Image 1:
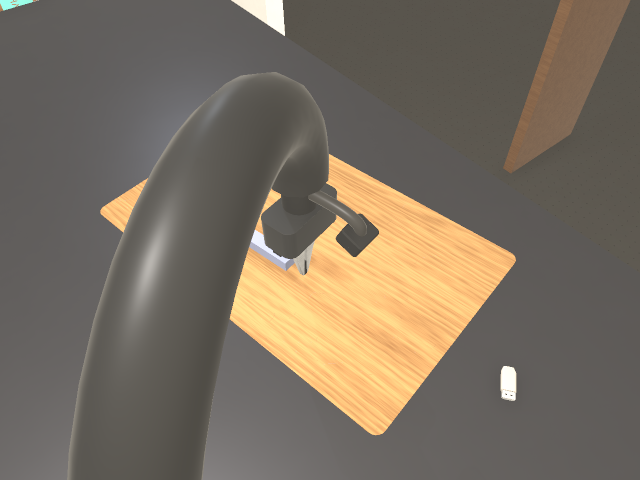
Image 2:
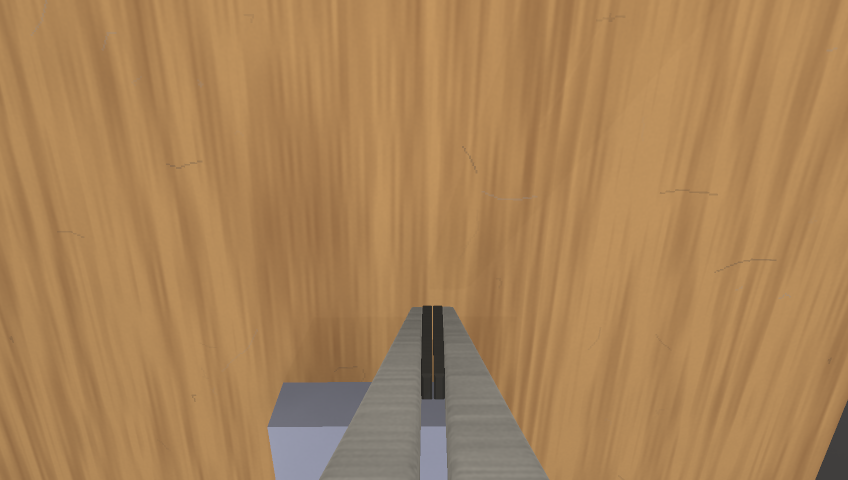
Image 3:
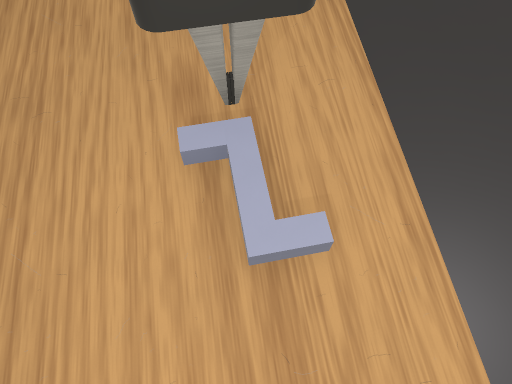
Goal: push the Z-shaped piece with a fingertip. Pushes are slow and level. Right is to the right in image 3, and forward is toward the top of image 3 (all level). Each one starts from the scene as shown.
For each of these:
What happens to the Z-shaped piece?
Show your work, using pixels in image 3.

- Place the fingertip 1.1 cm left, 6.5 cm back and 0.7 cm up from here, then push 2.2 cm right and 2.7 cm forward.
Center of mass: (249, 186)
Path: (210, 176) to (245, 140)
Looking along the push, its line passes 2.3 cm left of the center of mass.
Pushing on the left turns it clockwise.
Answer: It slides, and turns clockwise by about 15° (seen from above).

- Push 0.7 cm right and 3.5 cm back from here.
Center of mass: (249, 186)
Path: (231, 101) to (240, 142)
The line of the push goes through the center of mass.
That leaves almost no lever to turn it.
Answer: It slides along with almost no turn.

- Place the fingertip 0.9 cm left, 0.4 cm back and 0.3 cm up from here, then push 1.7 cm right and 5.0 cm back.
Center of mass: (249, 186)
Path: (218, 103) to (241, 164)
The line of the push goes through the center of mass.
That leaves almost no lever to turn it.
Answer: It slides along with almost no turn.

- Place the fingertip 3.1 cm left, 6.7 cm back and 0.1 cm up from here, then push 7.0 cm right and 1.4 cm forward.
Center of mass: (249, 186)
Path: (179, 184) to (289, 165)
Looking along the push, its line passes 1.1 cm left of the center of mass.
Pushing on the left turns it clockwise.
Answer: It slides, and turns clockwise by about 35° (seen from above).

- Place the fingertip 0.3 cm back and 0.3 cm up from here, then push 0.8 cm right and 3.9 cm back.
Center of mass: (249, 186)
Path: (231, 102) to (241, 150)
The line of the push goes through the center of mass.
That leaves almost no lever to turn it.
Answer: It slides along with almost no turn.
